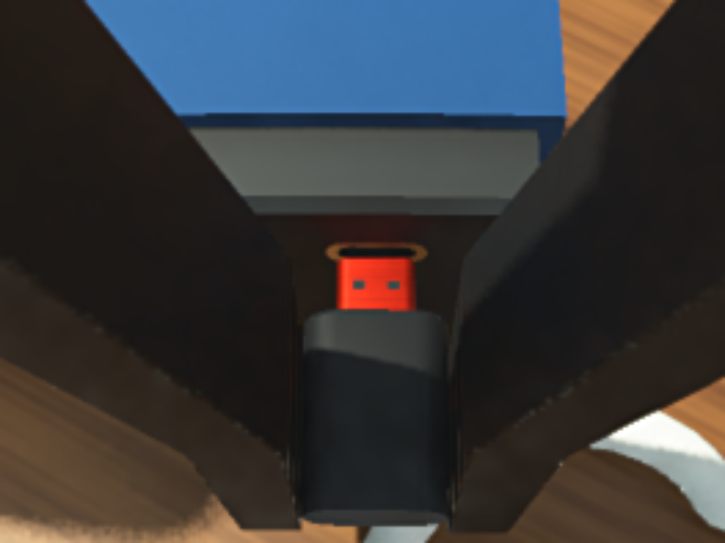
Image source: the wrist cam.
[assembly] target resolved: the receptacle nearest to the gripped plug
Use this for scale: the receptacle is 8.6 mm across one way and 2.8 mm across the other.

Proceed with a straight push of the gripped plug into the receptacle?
Yes. It's lined up and straight, so slide it straight in.
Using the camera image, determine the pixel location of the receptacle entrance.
[376, 252]
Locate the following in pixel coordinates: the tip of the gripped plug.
[376, 261]
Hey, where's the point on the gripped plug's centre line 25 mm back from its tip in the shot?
[375, 486]
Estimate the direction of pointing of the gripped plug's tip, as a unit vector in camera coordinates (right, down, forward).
[0.01, -0.96, 0.28]
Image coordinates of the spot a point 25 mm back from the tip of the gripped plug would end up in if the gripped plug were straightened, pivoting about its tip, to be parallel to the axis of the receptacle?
[374, 486]
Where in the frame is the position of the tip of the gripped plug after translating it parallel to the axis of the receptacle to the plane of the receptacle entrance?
[376, 252]
